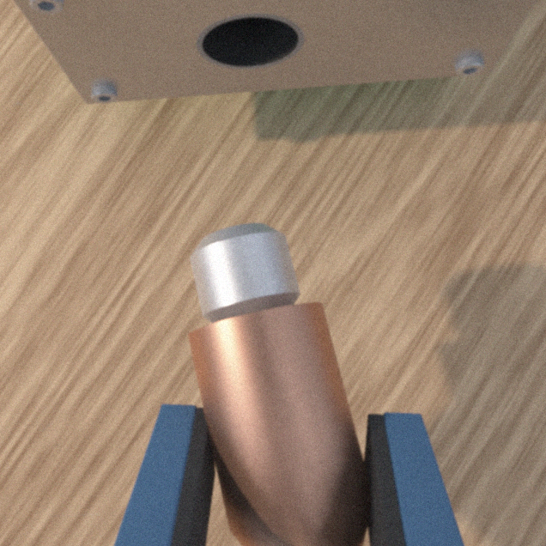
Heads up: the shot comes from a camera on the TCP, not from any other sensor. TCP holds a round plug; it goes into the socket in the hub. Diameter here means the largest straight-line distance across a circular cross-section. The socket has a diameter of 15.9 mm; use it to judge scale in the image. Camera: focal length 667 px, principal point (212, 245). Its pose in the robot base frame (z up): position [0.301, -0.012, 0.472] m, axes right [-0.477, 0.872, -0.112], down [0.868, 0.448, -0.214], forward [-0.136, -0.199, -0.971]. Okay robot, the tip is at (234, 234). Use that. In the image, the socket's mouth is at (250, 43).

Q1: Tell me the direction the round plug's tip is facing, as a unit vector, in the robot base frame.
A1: [-0.75, -0.66, 0.01]
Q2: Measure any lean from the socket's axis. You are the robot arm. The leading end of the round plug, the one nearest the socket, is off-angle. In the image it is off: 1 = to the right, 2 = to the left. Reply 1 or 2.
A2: 2
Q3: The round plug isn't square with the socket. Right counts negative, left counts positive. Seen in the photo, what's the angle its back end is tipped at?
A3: -11°
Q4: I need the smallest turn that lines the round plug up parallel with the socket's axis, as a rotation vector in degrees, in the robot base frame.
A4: [0, 0, -11]
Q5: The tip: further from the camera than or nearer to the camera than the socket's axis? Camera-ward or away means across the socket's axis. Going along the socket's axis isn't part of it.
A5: further
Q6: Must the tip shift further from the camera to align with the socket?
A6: no
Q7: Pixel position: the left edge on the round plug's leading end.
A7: (201, 242)
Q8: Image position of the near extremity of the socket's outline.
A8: (249, 17)
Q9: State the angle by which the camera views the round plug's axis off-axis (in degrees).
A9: 77
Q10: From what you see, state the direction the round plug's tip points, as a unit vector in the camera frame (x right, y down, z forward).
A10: [-0.22, -0.95, 0.22]
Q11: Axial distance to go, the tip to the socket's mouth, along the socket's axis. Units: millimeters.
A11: 31.5 mm
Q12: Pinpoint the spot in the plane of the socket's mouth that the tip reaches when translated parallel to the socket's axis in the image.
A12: (227, 53)
